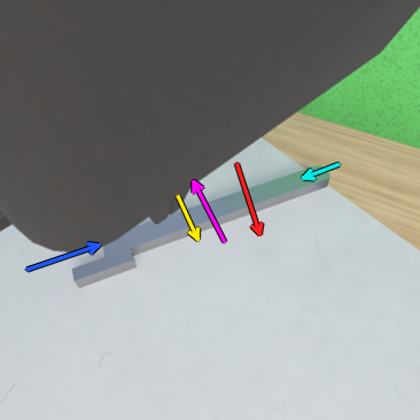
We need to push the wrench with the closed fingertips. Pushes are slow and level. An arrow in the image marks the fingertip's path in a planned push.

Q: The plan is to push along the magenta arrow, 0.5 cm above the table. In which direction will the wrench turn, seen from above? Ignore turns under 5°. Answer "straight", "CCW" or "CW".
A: CCW
